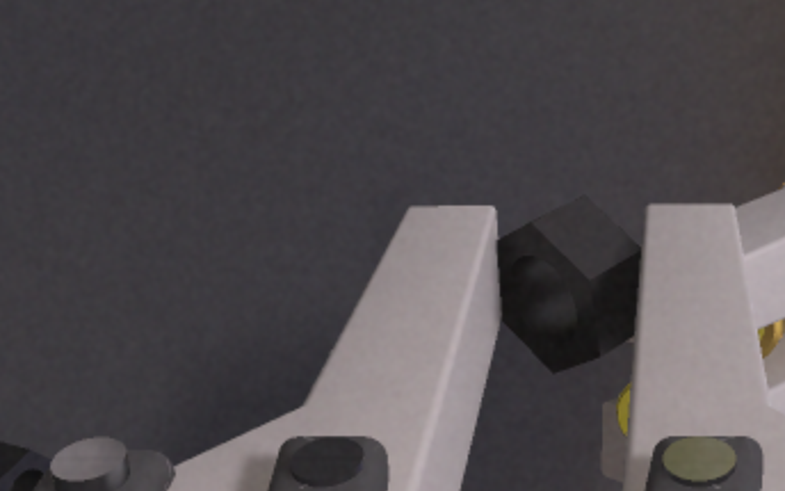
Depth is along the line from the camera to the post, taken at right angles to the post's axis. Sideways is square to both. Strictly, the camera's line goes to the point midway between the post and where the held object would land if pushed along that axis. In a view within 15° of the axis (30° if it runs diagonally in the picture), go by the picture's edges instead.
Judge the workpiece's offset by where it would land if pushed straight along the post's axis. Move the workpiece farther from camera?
Yes

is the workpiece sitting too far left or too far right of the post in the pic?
too far left

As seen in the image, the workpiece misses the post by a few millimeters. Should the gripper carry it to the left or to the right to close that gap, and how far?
To the right, 13.1 mm

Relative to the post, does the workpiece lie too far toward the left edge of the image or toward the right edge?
It lies too far toward the left edge.

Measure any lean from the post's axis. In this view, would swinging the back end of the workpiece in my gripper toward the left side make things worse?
Yes

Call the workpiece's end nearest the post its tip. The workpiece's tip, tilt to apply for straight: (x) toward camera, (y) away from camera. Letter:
y
